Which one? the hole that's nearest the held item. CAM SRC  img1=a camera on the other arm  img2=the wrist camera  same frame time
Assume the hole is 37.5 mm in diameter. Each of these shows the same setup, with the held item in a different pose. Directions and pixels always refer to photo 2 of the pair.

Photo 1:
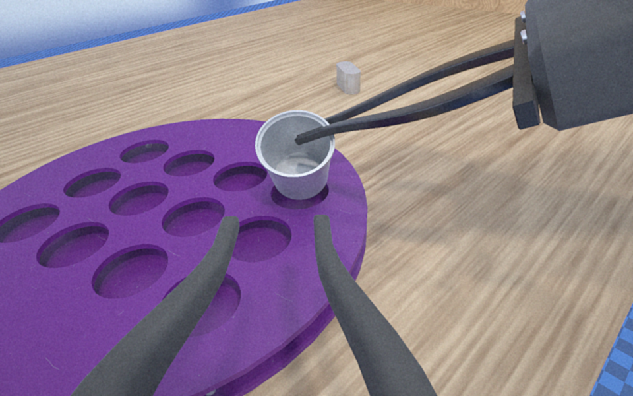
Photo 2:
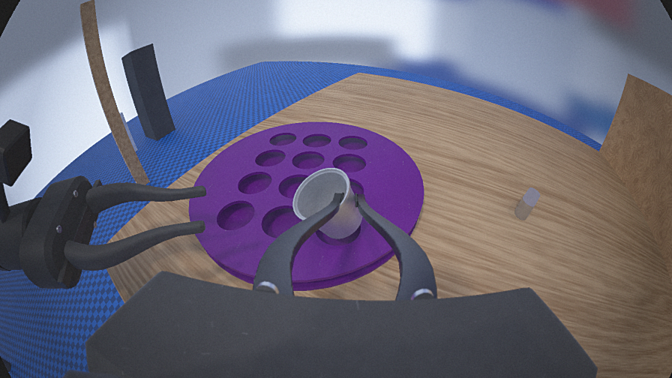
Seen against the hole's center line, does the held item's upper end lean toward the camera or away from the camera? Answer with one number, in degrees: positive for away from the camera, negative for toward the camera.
-10

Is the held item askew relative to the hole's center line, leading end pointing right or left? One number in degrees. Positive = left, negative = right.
-25

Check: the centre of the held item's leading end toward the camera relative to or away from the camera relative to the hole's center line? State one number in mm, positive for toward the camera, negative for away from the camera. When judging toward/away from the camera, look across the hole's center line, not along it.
0.1

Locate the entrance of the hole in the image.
[337, 227]

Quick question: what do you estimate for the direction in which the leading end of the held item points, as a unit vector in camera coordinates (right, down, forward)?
[0.42, 0.55, 0.72]

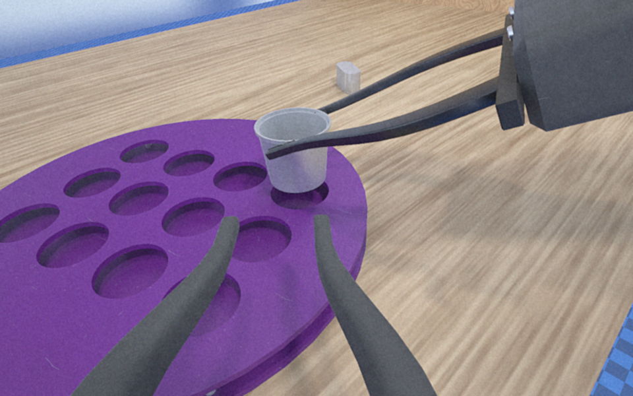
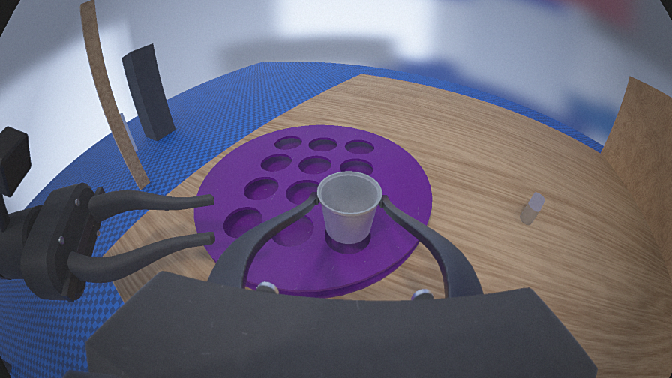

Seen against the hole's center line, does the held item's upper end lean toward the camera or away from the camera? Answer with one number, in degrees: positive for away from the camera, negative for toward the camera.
0

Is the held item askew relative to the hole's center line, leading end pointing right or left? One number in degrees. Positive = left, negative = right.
0

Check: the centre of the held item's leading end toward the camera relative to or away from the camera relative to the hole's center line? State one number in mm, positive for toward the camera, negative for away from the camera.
0.0

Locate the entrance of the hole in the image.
[347, 234]

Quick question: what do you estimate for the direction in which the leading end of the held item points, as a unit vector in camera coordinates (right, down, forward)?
[0.00, 0.74, 0.67]

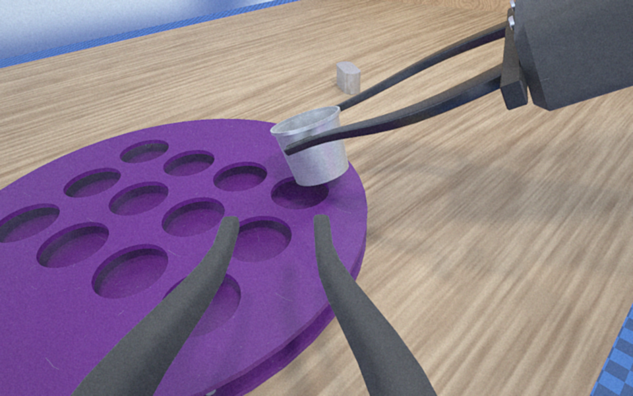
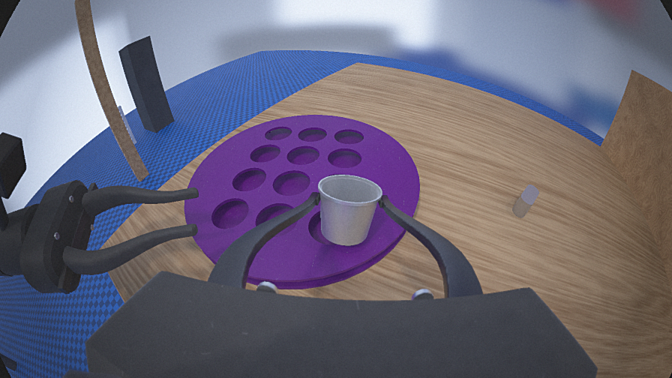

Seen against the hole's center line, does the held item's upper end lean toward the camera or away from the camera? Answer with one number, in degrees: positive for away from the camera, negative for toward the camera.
18

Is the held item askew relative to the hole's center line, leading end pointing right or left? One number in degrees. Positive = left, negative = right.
7

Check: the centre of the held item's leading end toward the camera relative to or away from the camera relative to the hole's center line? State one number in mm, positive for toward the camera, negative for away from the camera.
12.4

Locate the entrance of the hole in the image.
[331, 225]

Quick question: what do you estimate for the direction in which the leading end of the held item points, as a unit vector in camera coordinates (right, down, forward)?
[-0.11, 0.88, 0.46]

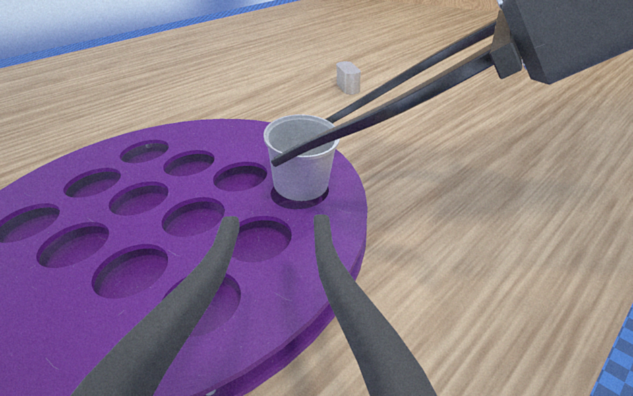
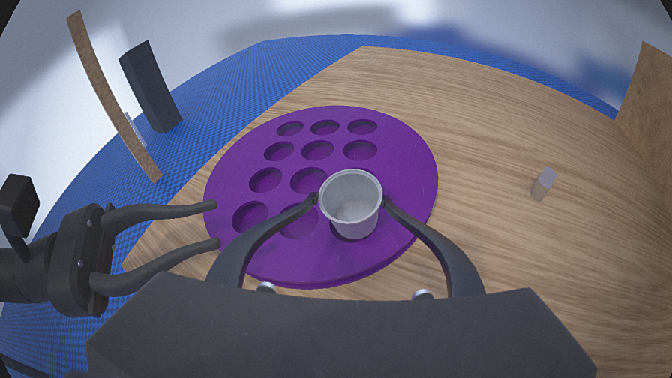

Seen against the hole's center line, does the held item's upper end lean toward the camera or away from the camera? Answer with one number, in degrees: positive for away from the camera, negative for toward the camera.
-8

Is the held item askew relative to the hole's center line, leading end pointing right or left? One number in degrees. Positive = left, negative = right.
-4

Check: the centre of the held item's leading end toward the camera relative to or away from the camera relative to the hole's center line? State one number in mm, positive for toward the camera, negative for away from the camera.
0.2

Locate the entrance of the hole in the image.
[352, 222]

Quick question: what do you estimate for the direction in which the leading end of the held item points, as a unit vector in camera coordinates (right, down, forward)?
[0.16, 0.54, 0.83]
